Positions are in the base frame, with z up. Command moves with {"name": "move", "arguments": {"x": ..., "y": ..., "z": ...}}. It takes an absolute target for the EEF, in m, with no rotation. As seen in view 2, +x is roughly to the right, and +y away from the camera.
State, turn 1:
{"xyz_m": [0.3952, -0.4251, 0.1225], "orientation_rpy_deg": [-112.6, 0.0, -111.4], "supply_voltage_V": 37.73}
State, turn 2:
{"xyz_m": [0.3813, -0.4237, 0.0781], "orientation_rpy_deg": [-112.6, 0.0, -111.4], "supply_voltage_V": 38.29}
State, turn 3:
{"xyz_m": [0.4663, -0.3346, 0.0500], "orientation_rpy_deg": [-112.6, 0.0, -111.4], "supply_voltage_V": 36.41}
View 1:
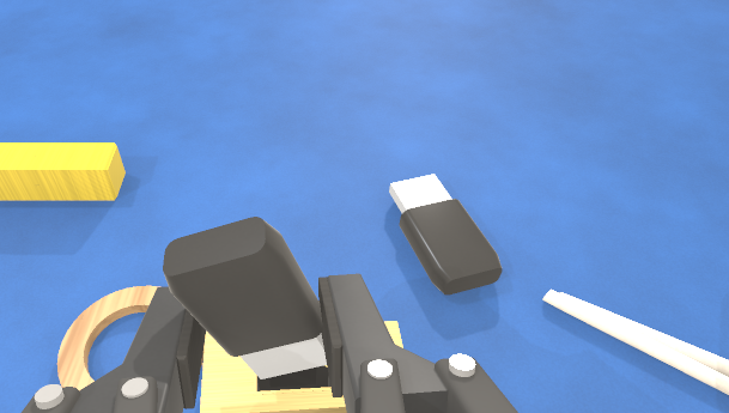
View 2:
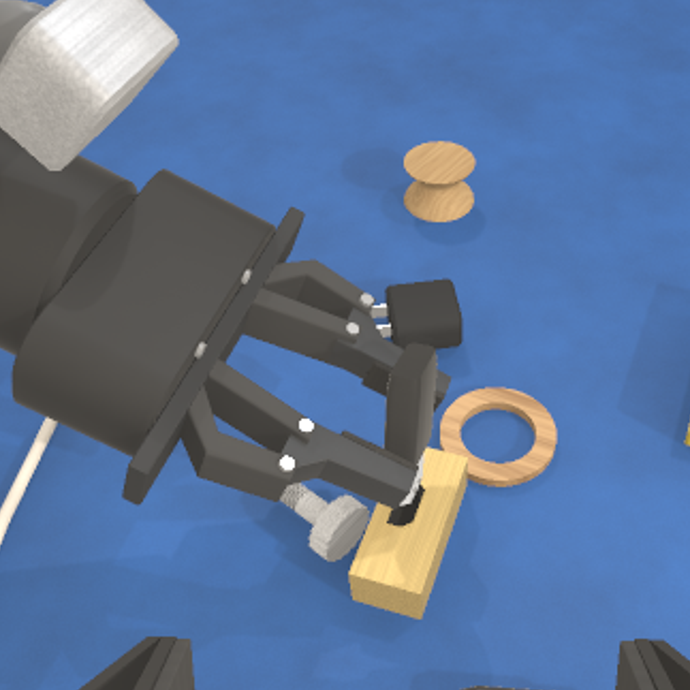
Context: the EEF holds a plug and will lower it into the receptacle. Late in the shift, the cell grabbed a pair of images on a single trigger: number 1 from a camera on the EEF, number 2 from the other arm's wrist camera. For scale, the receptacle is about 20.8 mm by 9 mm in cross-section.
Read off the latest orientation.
[-112.6, 0.0, -111.4]

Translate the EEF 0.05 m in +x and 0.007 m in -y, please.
{"name": "move", "arguments": {"x": 0.5163, "y": -0.3416, "z": 0.0500}}

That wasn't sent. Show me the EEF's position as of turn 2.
[0.3813, -0.4237, 0.0781]

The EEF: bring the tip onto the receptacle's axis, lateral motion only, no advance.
{"name": "move", "arguments": {"x": 0.4669, "y": -0.3340, "z": 0.0500}}
